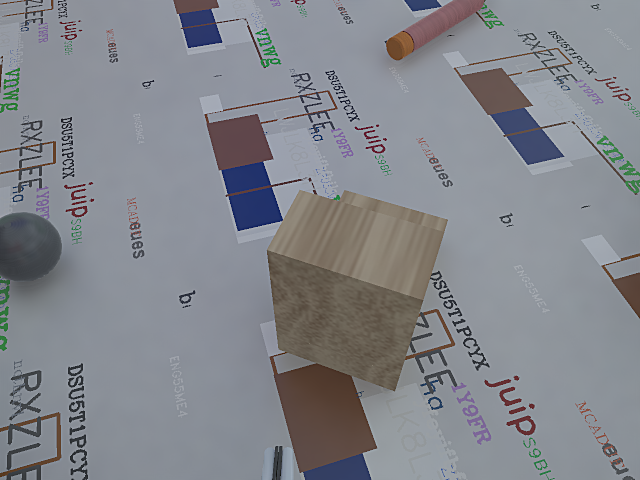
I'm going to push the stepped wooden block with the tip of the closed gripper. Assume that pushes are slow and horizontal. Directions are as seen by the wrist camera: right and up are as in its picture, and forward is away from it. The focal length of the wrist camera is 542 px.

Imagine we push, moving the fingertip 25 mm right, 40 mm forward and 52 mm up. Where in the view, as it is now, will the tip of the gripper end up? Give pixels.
(354, 285)

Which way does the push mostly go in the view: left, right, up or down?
up

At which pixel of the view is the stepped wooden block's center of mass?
(359, 284)

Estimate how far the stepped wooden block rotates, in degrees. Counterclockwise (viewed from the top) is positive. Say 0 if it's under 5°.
0

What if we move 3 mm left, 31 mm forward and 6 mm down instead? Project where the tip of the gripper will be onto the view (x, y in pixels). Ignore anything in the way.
(279, 448)

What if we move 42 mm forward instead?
(287, 422)

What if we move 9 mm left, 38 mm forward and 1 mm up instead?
(263, 422)

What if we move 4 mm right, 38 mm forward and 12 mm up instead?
(296, 394)
